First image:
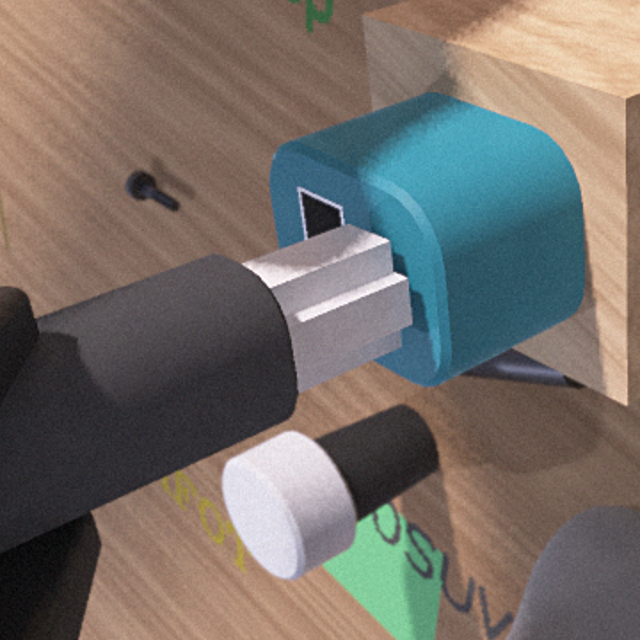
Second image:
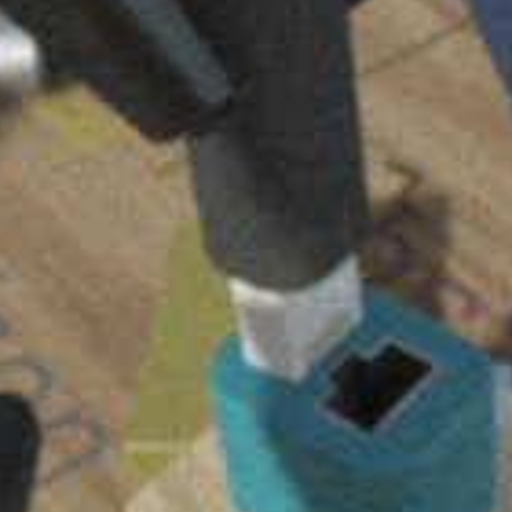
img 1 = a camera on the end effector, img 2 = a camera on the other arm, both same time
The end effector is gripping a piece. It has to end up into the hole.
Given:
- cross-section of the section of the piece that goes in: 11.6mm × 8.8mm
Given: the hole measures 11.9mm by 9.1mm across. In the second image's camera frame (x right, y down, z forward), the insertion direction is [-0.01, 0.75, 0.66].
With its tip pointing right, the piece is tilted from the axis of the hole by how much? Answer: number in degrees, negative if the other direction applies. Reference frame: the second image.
1

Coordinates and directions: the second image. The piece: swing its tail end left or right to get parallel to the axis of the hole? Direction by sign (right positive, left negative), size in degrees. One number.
1

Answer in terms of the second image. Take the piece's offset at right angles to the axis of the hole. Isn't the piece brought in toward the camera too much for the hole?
No

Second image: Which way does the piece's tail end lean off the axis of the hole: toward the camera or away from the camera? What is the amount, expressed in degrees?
Toward, 1°

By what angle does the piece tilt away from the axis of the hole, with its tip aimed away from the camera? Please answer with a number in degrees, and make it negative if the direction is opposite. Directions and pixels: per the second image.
1

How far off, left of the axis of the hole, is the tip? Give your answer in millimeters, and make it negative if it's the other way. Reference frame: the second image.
7.3

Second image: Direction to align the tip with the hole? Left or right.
Right
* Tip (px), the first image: (377, 284)
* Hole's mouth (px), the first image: (327, 251)
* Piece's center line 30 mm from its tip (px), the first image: (109, 395)
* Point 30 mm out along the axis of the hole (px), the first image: (68, 359)
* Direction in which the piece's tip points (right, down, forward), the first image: [0.72, -0.39, 0.58]
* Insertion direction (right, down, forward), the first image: [0.72, -0.41, 0.56]
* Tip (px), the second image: (305, 340)
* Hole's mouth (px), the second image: (379, 386)
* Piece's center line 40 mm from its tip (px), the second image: (259, 41)
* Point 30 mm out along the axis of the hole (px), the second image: (360, 169)
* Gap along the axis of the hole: 1.2 mm
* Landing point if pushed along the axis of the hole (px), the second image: (306, 348)
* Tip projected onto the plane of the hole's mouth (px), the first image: (386, 280)

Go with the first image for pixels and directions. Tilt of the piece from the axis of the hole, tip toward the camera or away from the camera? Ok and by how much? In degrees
Away, 1°
